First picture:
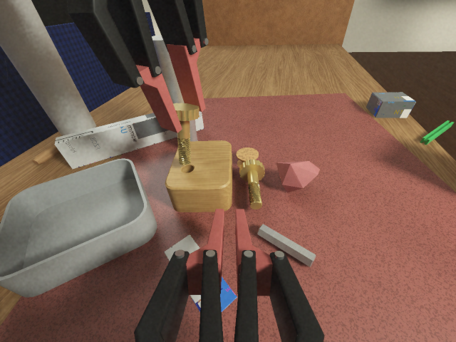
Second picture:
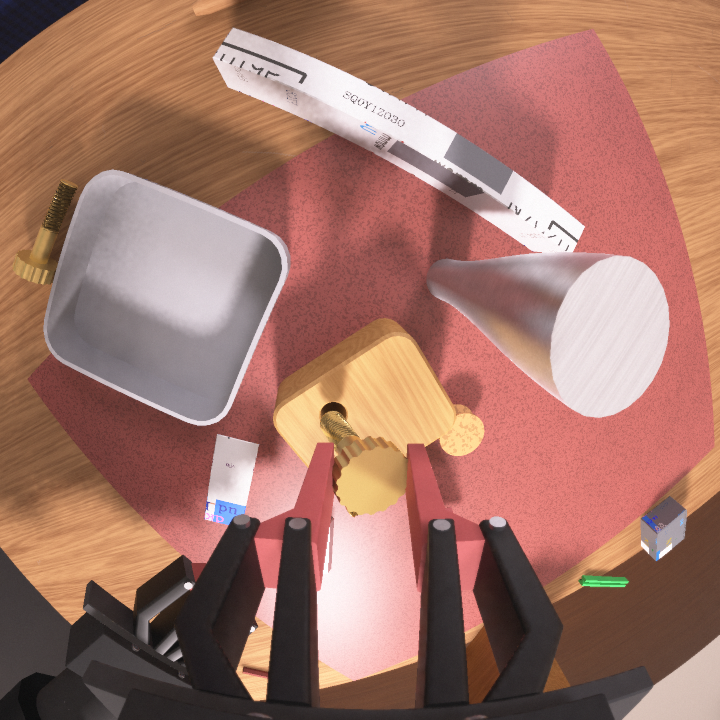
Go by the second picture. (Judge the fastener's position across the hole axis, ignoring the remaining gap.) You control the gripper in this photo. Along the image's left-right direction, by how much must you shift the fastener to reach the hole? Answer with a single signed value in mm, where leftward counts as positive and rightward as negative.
-1.4 mm

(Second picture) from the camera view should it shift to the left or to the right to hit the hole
to the right

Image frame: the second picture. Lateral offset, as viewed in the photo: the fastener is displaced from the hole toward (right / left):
Left

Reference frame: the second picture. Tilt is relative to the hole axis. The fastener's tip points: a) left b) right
a

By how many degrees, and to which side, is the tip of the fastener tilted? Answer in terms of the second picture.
13° to the left

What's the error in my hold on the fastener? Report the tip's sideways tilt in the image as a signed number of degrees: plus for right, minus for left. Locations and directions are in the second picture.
-13°
